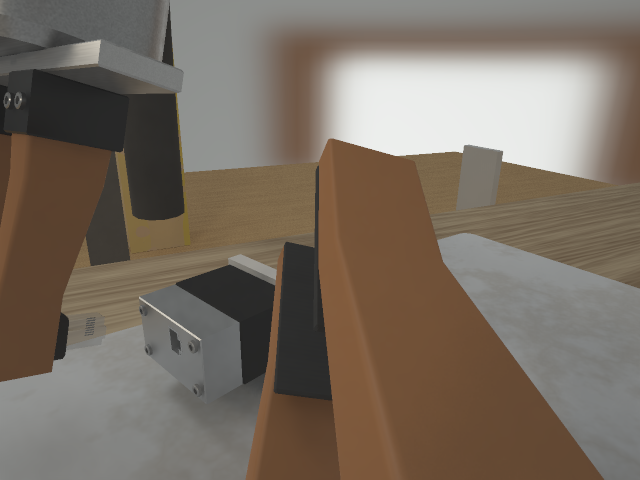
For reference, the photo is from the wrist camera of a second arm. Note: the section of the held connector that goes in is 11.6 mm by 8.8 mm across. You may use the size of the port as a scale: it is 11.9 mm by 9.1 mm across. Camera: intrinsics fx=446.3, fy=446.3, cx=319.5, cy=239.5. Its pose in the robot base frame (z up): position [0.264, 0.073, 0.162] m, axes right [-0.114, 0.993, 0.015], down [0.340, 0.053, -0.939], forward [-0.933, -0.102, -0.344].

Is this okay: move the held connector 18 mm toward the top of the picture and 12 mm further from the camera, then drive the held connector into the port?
Not yet. That move goes the wrong way. Swing the held connector's tail end 12.4° toward the bottom of the picture and 12.0° further from the camera, pivoting on its tip. Twist it 3.0° clockwise, as seen from its tail end. Shift the held connector 18 mm toward the bottom of the picture and 12 mm further from the camera. Then slide it straight in.
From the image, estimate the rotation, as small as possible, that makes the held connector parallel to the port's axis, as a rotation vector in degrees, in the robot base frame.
[10, 14, -3]
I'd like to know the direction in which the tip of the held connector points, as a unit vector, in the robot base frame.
[-0.80, 0.52, -0.29]
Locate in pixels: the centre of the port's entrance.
[174, 341]
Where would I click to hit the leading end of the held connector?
[99, 328]
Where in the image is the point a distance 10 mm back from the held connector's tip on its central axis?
[73, 331]
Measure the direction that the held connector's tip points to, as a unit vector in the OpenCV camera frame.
[0.61, 0.03, 0.79]
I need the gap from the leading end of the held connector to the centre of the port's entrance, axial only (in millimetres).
32 mm
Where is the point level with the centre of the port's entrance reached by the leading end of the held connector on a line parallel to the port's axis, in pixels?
[170, 302]
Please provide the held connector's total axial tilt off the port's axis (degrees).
17.2°
